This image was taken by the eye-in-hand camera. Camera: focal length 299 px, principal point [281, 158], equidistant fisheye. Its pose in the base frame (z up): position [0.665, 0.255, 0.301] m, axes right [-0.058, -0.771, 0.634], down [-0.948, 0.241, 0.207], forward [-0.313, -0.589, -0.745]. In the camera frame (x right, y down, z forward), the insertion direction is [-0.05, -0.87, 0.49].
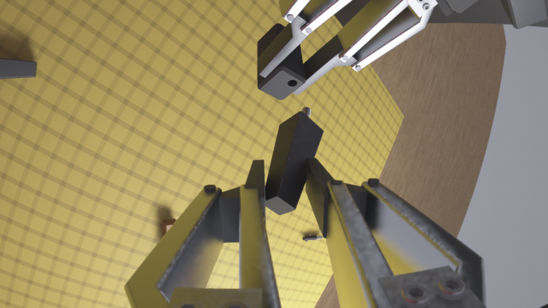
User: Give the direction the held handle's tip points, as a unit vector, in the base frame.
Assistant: [0.49, -0.73, -0.47]
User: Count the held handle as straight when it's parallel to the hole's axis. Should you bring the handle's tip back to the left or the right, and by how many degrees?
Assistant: The left, 16°
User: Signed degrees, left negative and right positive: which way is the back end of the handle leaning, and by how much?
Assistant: -16°
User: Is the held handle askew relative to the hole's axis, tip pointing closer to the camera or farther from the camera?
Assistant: farther
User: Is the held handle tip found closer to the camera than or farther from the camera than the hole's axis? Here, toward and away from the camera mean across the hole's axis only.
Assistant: closer
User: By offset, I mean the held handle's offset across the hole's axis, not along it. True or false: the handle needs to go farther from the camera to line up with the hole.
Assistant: True
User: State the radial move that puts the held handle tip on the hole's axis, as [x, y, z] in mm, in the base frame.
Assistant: [-2.7, 4.0, -6.3]
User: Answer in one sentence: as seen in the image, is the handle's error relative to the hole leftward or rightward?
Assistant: Its error is rightward.
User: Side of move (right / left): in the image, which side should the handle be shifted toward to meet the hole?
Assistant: Left
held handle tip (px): [306, 110]
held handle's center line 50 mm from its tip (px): [289, 168]
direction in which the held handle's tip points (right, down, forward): [0.24, -0.74, 0.63]
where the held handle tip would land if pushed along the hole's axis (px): [302, 79]
